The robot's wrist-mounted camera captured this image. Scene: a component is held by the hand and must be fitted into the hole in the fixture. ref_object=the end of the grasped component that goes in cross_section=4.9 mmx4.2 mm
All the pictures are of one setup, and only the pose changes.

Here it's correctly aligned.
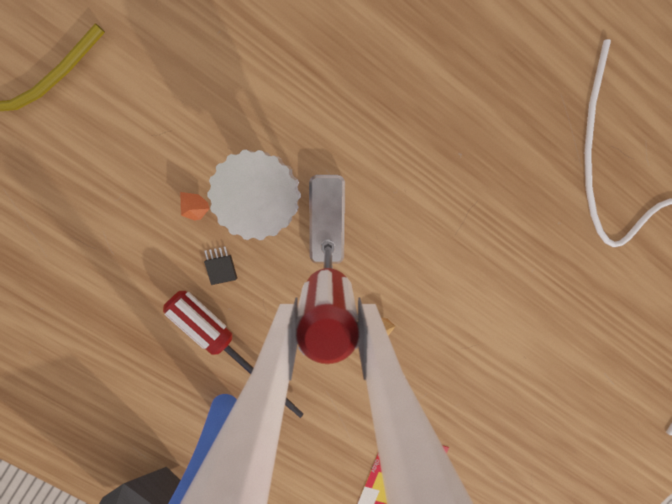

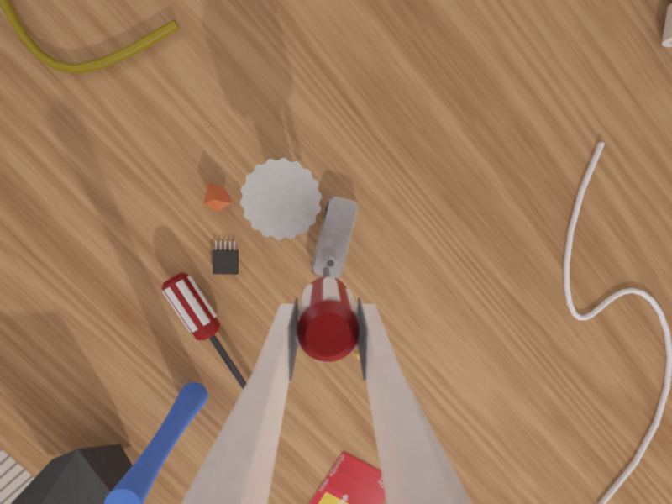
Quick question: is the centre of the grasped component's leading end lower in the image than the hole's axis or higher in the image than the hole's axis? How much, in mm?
0.3 mm lower

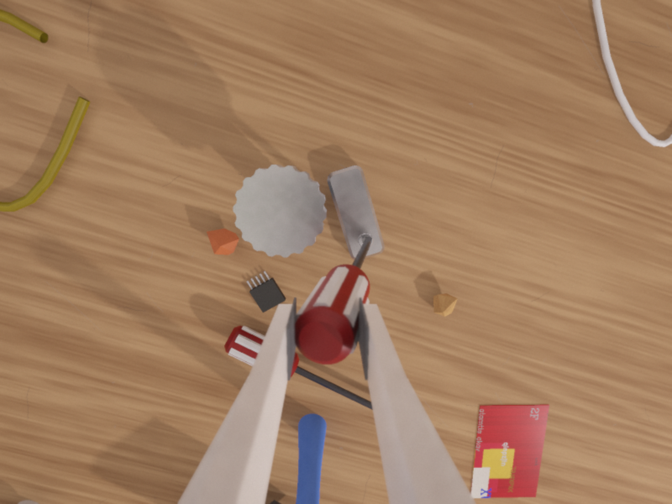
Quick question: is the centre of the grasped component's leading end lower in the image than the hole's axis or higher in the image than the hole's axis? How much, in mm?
1.0 mm higher

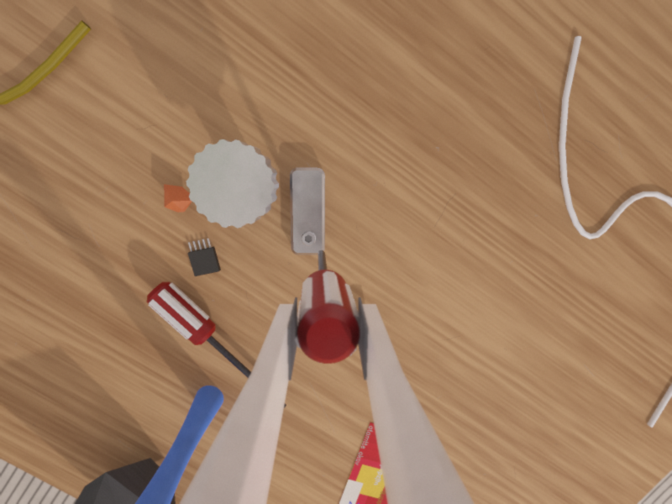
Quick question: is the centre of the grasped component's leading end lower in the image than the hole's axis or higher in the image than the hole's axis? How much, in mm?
7.4 mm lower

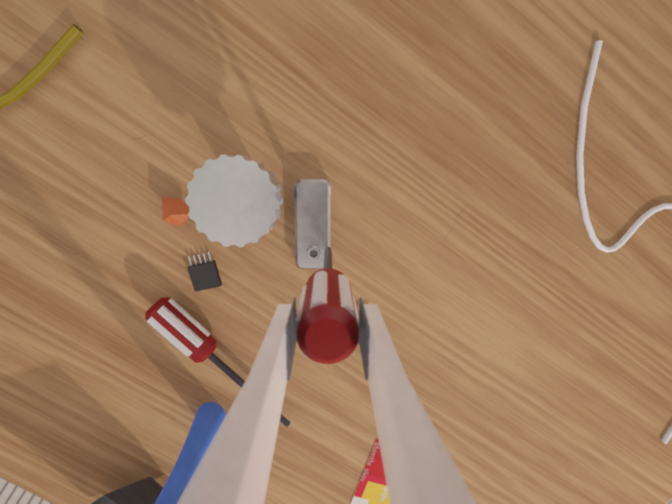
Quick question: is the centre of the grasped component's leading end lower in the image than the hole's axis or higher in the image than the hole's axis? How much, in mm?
2.5 mm higher

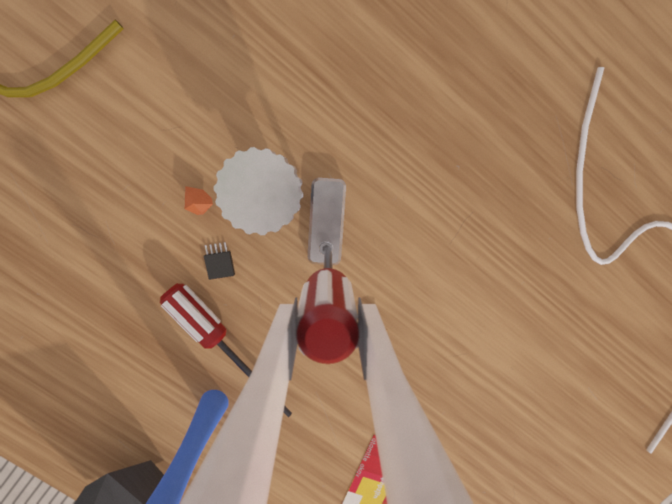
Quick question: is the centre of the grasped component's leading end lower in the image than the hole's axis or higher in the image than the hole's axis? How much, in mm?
1.7 mm higher

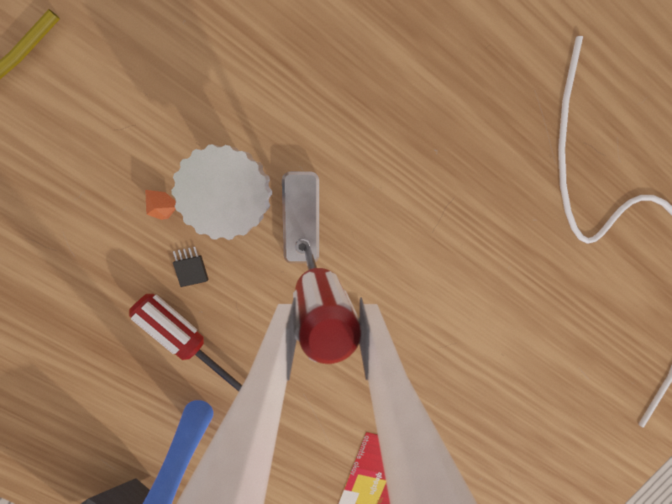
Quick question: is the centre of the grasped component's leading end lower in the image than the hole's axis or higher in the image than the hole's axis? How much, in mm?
1.3 mm lower

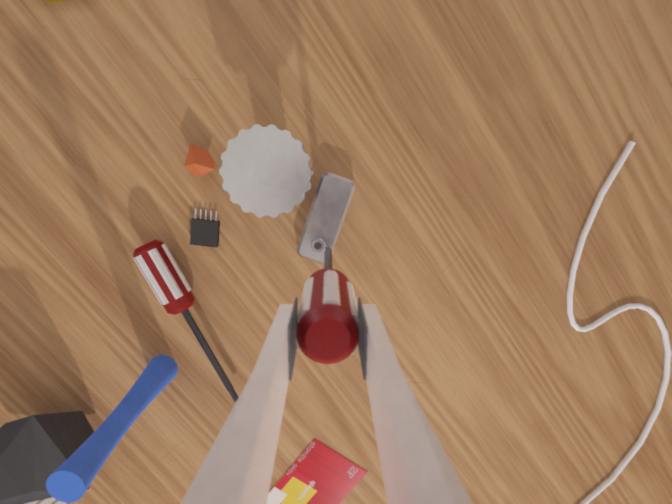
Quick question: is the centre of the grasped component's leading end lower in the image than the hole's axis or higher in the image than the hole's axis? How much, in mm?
1.8 mm lower
